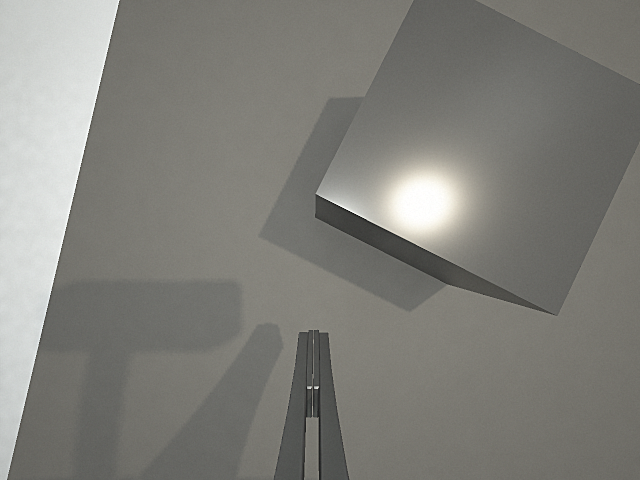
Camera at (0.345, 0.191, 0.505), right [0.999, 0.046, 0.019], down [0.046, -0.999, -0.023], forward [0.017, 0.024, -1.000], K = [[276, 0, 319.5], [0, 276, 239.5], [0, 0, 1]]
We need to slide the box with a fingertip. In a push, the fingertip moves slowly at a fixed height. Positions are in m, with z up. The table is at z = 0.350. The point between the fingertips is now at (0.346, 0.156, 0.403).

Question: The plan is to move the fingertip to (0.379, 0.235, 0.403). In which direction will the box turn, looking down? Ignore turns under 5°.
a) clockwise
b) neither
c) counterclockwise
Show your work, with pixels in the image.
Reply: The push goes from (313, 344) to (409, 133).
In the image, it goes mostly up.
The center of mass is at (440, 173). Projected to the push's height, it's at (462, 160).
The push's line passes left of the center of mass.
Pushing up, left of the center of mass, turns it clockwise.
Answer: a

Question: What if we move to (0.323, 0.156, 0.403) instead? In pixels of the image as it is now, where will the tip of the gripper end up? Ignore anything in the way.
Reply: (249, 341)

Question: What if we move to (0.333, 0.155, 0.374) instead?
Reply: (286, 322)

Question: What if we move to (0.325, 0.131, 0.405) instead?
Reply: (252, 413)

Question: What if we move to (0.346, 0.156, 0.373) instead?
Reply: (313, 321)
